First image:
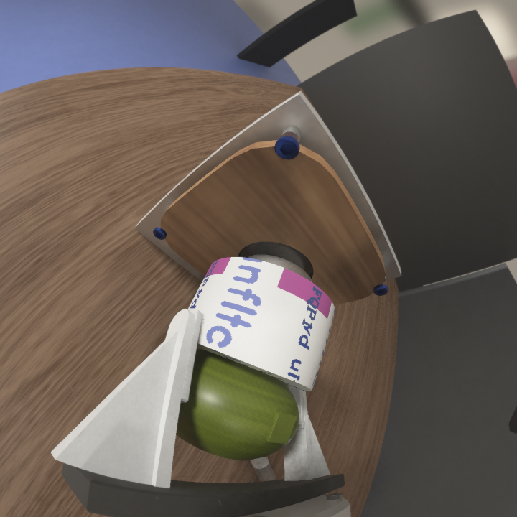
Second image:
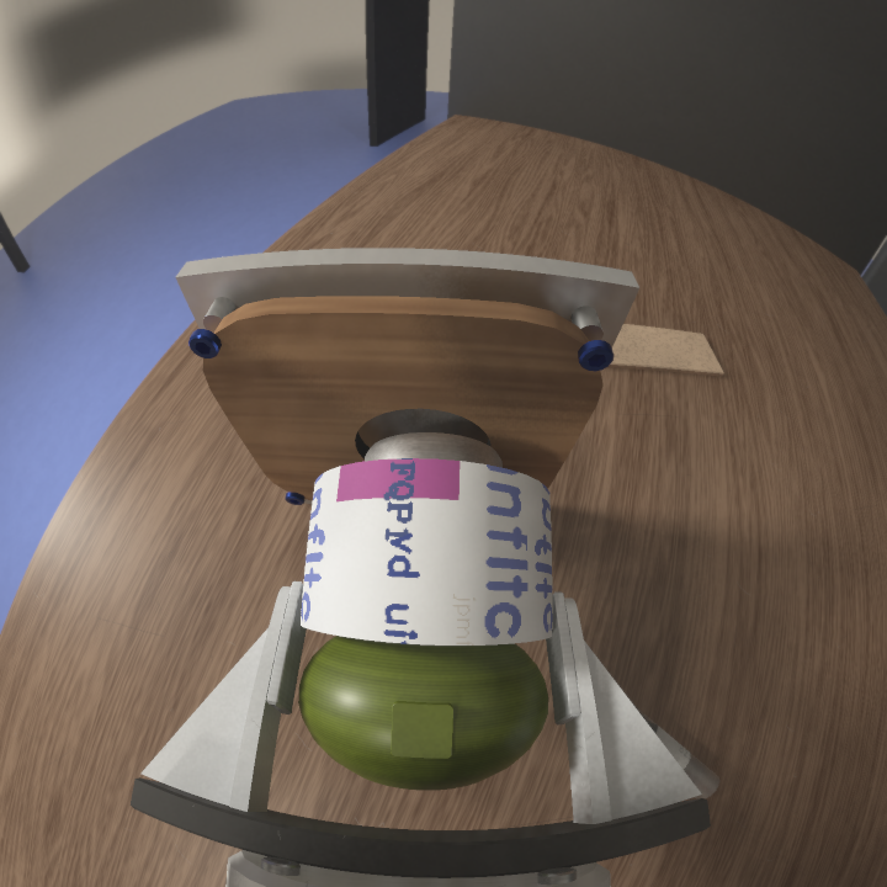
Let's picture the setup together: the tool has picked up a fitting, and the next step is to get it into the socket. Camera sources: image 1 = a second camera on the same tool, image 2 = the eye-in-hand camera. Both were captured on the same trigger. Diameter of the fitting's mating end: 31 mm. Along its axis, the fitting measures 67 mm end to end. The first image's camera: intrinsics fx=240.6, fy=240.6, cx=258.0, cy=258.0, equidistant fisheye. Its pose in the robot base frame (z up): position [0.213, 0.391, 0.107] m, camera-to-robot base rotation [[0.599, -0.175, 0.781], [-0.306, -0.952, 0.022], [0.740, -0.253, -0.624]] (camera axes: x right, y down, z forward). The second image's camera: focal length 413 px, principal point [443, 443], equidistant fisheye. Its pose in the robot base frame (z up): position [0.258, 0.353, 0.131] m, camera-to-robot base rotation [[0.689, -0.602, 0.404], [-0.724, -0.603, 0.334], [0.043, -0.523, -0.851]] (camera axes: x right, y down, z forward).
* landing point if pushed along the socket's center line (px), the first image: [278, 272]
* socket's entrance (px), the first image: [274, 268]
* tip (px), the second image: [433, 459]
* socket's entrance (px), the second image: [422, 449]
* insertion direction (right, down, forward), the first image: [0.24, -0.77, 0.59]
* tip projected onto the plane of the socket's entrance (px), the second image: [434, 449]

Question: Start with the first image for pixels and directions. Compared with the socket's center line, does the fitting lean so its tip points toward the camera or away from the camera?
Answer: toward

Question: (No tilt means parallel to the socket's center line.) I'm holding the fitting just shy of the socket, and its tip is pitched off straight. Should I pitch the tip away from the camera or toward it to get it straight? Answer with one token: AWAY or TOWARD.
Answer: AWAY
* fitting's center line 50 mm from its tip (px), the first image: [228, 397]
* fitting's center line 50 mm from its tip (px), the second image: [423, 687]

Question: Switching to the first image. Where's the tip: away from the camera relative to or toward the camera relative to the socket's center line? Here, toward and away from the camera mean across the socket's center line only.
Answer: away

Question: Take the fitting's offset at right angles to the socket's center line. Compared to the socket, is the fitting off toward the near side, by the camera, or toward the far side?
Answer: Toward the far side, 2 mm.
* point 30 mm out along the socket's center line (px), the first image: [256, 337]
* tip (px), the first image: [277, 276]
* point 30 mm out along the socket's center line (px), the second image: [415, 578]
